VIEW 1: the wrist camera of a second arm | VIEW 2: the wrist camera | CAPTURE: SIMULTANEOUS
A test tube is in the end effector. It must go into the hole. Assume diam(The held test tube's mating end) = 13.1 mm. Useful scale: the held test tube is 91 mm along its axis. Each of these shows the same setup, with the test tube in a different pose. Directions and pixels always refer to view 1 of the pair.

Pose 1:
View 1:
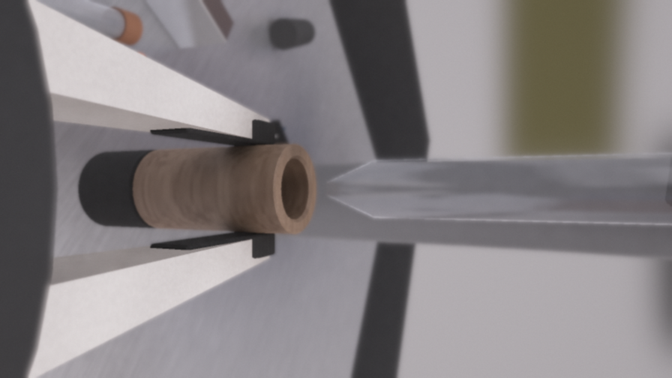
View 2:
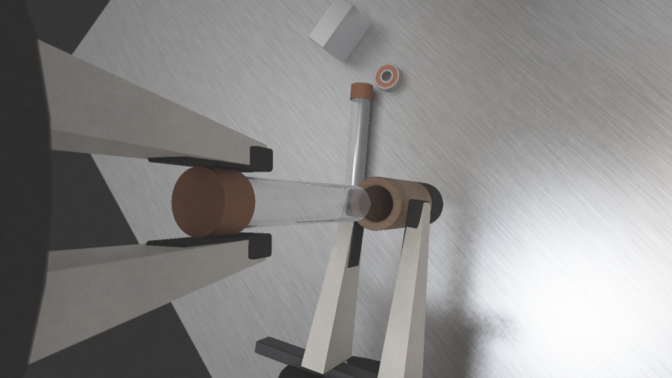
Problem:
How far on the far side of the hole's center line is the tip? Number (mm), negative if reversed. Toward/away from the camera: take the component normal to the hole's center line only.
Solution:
0

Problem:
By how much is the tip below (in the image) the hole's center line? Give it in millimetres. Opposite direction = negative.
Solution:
0

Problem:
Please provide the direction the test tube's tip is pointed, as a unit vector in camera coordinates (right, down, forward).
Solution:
[-0.92, 0.00, 0.39]

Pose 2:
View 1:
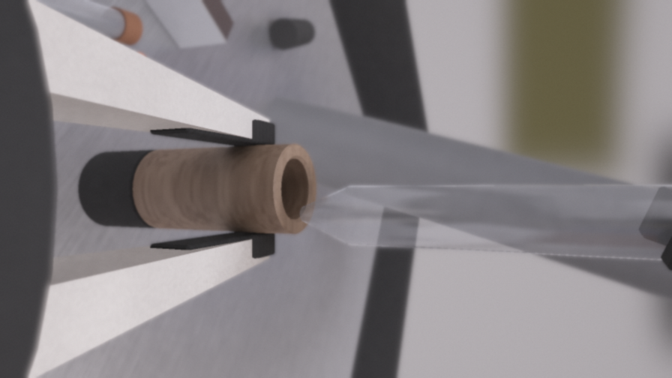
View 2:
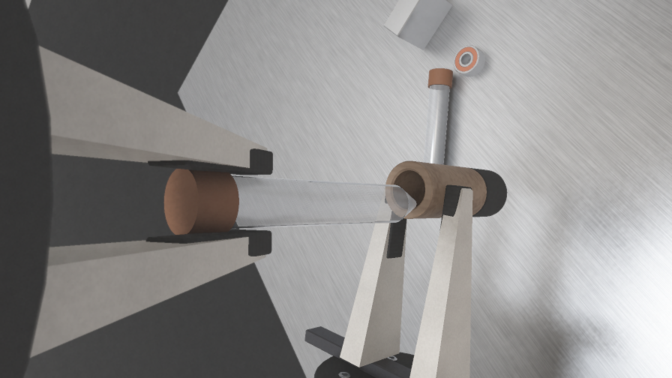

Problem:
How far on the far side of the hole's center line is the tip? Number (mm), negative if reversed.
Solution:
-4

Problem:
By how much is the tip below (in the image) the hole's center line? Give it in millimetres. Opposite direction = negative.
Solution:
6

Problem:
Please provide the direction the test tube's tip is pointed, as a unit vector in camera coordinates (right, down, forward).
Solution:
[-0.92, 0.00, 0.39]

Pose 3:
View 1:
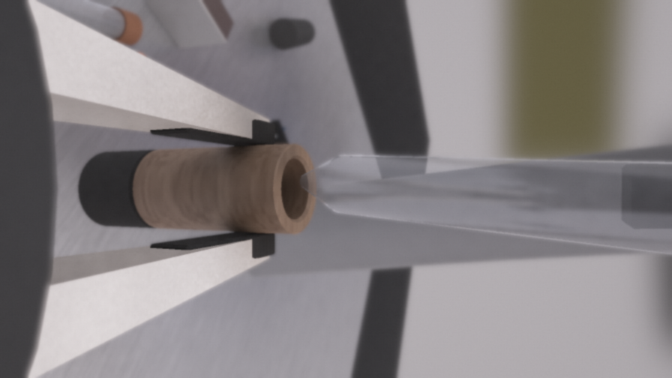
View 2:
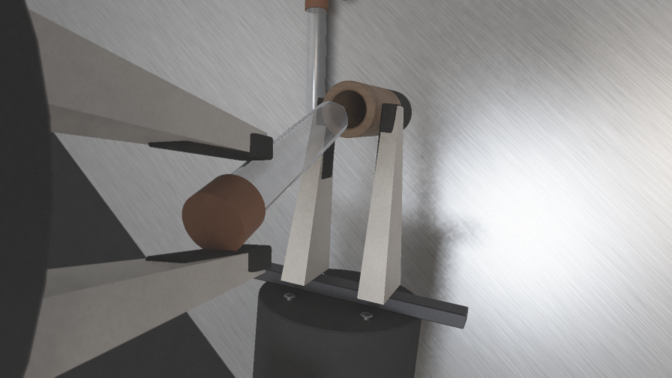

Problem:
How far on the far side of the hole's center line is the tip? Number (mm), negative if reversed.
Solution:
0

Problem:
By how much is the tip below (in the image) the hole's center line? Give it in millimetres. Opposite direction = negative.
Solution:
-2

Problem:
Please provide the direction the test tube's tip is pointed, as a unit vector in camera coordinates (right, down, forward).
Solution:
[-0.76, -0.06, 0.65]
